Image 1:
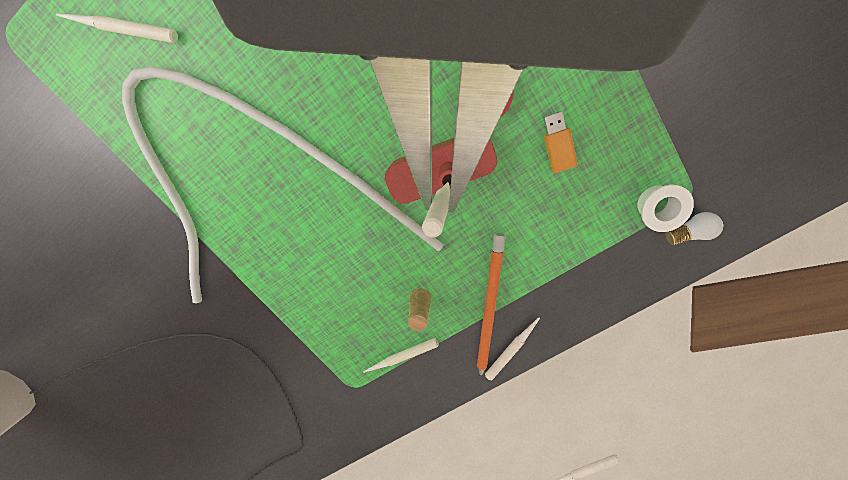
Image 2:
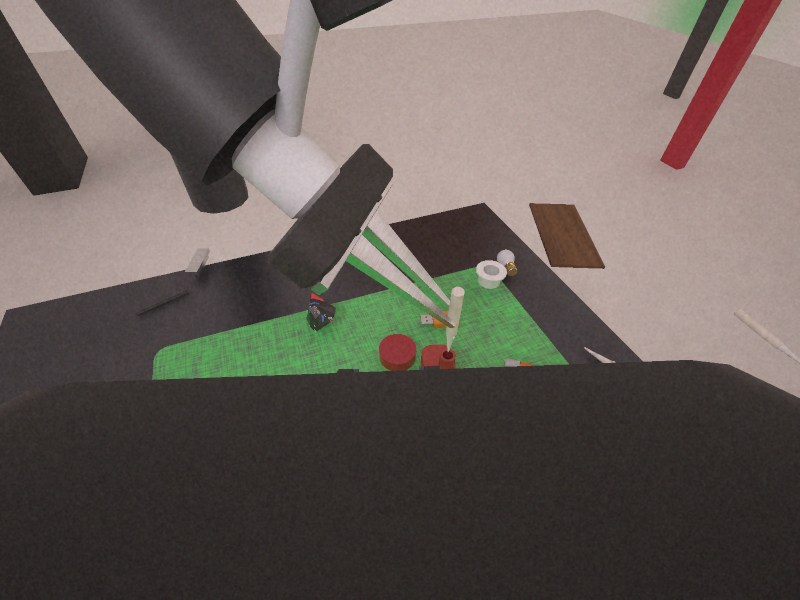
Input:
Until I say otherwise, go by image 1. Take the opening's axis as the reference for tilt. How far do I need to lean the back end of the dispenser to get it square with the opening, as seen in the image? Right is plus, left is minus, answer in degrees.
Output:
6°

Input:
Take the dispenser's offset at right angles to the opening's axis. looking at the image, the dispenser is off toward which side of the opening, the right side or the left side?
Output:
the left side

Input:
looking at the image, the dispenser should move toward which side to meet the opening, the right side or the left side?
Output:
the right side

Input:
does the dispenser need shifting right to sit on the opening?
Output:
yes
